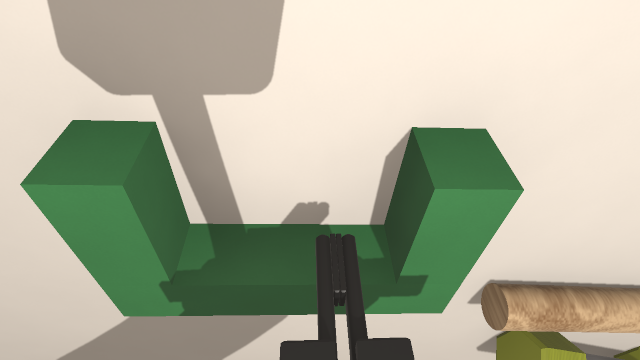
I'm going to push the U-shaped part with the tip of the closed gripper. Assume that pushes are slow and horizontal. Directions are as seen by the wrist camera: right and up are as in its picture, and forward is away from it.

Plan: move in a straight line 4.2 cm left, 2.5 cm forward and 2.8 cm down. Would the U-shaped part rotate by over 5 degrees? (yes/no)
no
